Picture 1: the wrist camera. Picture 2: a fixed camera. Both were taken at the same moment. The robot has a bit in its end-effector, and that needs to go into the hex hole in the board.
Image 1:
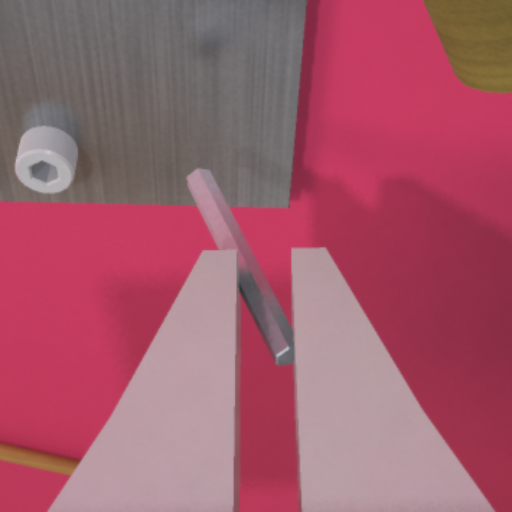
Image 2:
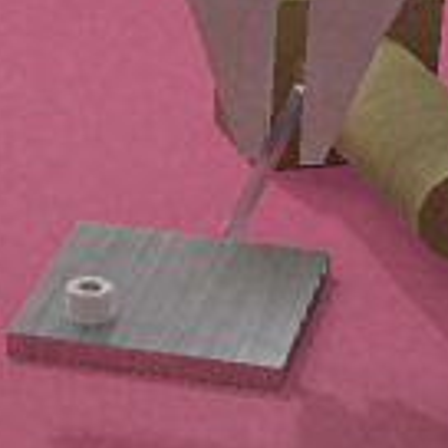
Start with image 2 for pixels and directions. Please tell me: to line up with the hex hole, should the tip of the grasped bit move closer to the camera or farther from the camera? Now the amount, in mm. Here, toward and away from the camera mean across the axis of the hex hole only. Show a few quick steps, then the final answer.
Image 2: tip at [229, 237], hex hole at [90, 286]
Image 1: tip at [198, 177], hex hole at [44, 173]
Let g be the gap along the axis, d the offset away from image 2's camera, and s the offset to the right in image 2
s ≈ 27.3 mm
In image 2 it looks 10.5 mm out along the axis: 0.91 g + 0.42 d - 0.01 s = 10.5
In image 1 it looks -4.7 mm out along the axis: 0.69 g - 0.64 d - 0.34 s = -4.7
Solving: g = 10.1 mm, d = 3.7 mm
Answer: Closer, 3.7 mm
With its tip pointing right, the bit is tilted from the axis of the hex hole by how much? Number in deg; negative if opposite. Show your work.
Tip at [229, 237]
30 mm back along its center line: [291, 113]
If it were straight, that would be at [236, 96]
The difference has a component of 54.9 px right
At about 5.15 px/mm, that's 54.9 / 5.15 = 10.7 mm
Its back end leans asin(10.7 / 30) = 21° that way, so its tip points left
Answer: -21
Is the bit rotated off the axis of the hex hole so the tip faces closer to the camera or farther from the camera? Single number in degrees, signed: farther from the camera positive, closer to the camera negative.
5
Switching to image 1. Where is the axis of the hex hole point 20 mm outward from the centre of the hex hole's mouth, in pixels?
[26, 263]
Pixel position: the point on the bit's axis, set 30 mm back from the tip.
[272, 324]
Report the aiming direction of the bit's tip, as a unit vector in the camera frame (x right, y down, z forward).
[-0.37, -0.76, 0.53]
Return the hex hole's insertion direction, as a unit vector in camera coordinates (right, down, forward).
[-0.01, -0.80, 0.60]
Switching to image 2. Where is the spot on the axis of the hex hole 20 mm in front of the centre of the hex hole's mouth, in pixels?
[92, 194]
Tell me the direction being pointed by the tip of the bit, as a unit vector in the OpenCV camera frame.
[-0.37, 0.79, 0.48]
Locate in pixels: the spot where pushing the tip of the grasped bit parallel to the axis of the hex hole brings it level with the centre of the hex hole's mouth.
[226, 283]
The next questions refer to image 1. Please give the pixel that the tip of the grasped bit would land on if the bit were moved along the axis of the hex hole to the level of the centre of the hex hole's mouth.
[200, 133]
